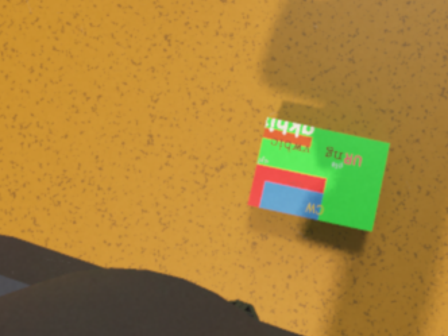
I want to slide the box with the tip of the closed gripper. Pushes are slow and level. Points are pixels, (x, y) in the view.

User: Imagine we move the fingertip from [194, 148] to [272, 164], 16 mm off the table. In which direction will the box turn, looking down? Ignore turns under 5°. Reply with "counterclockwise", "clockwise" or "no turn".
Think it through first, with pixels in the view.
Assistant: In the view, it goes mostly right.
The center of mass is at [320, 173].
The push's line passes through the center of mass.
Pushing right, through the center of mass, slides it with almost no turn.
Answer: no turn
